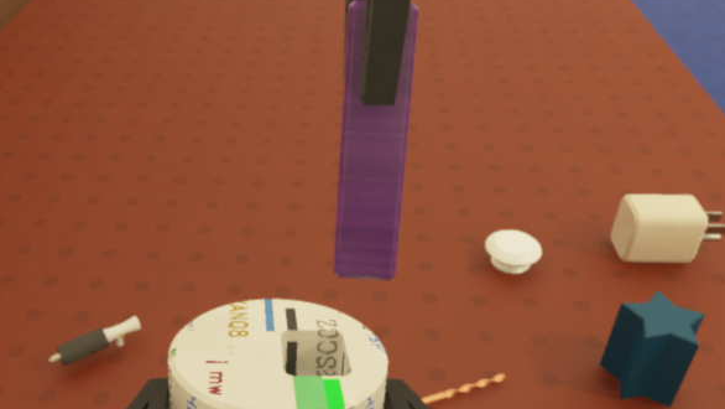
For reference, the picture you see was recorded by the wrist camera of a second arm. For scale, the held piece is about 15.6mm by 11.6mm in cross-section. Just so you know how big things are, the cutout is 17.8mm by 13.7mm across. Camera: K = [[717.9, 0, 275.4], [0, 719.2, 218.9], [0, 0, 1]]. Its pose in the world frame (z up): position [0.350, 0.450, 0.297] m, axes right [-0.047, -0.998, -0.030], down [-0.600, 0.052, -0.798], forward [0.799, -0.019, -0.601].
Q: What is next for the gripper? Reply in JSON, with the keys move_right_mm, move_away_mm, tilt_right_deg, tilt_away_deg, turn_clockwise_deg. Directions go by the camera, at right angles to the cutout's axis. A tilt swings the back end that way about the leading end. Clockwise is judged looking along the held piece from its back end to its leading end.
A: {"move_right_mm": -8.5, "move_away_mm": 0.3, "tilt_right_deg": 0, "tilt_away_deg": -4, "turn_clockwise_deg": -7}
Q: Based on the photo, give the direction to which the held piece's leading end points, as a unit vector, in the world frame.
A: [-0.33, 0.08, -0.94]
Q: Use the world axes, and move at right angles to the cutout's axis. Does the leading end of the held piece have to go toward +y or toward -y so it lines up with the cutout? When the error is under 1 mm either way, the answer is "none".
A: +y
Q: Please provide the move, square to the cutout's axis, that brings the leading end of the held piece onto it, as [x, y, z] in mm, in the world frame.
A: [1.7, 8.3, 0.2]
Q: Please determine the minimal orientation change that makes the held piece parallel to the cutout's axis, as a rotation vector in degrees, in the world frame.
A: [0, -4, 0]
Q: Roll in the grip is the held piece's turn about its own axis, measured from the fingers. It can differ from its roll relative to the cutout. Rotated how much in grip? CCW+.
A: -7°
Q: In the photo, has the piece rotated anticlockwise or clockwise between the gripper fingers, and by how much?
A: It has rotated 7° clockwise between the fingers.
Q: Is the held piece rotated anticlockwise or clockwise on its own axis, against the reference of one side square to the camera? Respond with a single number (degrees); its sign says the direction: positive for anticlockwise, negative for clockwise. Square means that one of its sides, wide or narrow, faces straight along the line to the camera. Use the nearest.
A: 3
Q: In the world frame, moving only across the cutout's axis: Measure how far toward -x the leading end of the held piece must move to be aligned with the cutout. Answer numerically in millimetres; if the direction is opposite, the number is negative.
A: -2
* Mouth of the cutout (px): (314, 352)
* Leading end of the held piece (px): (362, 265)
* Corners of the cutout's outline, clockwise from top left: (279, 330), (341, 330), (353, 376), (284, 376)
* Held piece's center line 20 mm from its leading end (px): (370, 167)
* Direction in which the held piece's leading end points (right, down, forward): [-0.03, 0.95, 0.30]
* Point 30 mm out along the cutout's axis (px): (322, 218)
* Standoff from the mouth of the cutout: 21 mm
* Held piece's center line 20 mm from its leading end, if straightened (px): (370, 169)
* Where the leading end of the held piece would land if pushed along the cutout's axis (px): (355, 356)
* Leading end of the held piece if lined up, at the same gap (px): (320, 262)
